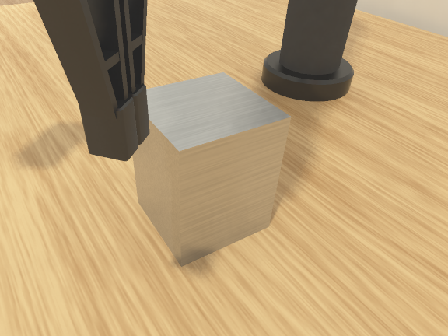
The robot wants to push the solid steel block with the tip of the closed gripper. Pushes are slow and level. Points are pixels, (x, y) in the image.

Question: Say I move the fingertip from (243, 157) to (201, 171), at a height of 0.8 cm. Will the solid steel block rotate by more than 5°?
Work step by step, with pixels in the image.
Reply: In the image, it goes mostly left.
The center of mass is at (203, 166). Projected to the push's height, it's at (201, 205).
The push's line passes above the center of mass.
Pushing left, above the center of mass, turns it counterclockwise.
Answer: Yes.
